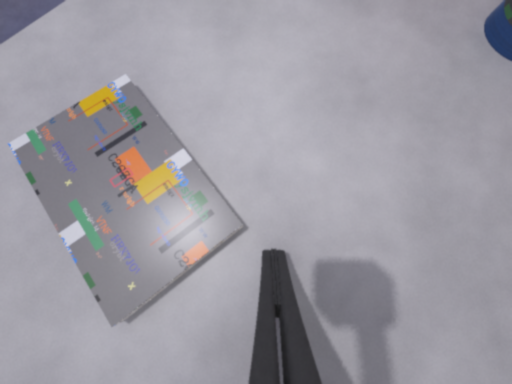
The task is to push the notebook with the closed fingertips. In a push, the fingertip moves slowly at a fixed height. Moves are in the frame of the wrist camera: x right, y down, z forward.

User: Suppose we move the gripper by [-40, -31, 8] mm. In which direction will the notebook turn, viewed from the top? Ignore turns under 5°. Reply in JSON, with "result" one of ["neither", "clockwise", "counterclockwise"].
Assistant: {"result": "counterclockwise"}

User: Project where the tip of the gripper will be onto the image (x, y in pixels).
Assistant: [205, 199]

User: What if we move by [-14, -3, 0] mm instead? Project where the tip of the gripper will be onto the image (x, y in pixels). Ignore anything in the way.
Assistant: [247, 250]
